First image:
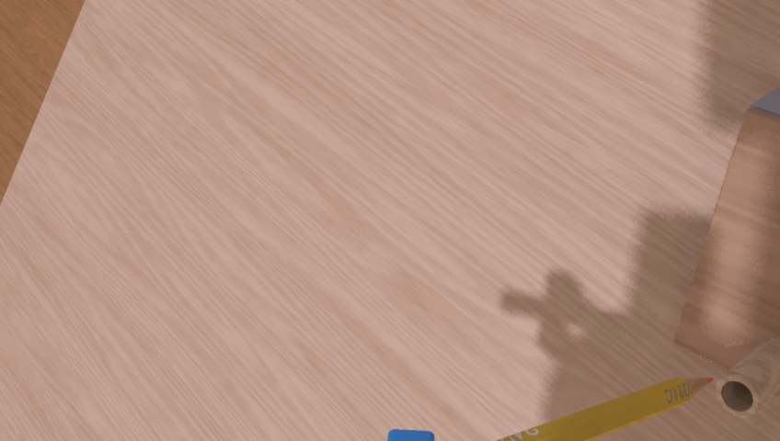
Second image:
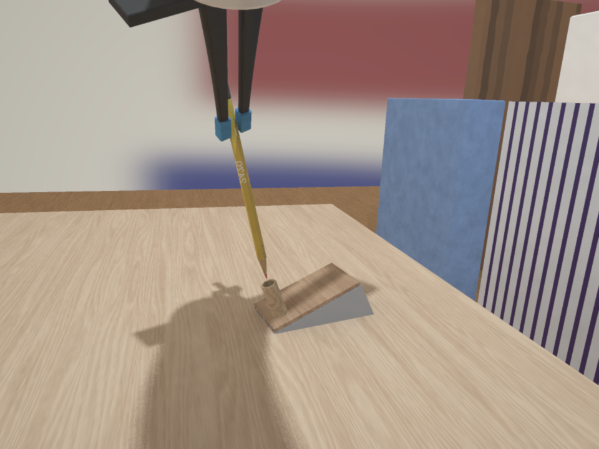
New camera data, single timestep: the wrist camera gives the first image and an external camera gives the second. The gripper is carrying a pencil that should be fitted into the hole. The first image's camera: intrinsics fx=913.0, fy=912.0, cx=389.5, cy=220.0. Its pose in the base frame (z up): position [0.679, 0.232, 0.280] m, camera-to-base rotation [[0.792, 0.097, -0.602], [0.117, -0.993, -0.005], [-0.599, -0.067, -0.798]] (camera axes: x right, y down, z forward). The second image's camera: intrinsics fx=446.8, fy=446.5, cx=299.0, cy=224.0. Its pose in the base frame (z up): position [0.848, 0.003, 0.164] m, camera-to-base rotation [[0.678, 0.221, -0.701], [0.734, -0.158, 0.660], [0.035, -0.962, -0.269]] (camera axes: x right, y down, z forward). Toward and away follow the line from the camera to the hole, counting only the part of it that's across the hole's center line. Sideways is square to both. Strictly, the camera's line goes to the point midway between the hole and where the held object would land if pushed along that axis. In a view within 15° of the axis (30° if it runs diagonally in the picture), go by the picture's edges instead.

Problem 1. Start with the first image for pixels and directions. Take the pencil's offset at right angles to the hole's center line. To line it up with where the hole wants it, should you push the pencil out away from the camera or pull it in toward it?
Pull in
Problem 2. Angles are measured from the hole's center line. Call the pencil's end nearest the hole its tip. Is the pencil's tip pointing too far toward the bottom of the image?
Yes
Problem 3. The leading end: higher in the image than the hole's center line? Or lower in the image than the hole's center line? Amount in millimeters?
7.2 mm higher
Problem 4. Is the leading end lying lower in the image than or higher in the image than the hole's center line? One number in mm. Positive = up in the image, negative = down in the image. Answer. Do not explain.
7.2
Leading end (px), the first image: (712, 378)
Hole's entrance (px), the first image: (736, 396)
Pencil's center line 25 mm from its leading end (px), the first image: (661, 397)
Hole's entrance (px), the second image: (268, 283)
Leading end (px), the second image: (266, 278)
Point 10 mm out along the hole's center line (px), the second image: (264, 272)
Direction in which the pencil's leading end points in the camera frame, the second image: [0.19, 0.95, 0.24]
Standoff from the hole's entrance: 0.2 mm
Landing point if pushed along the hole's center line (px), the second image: (266, 279)
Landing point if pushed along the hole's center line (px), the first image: (712, 378)
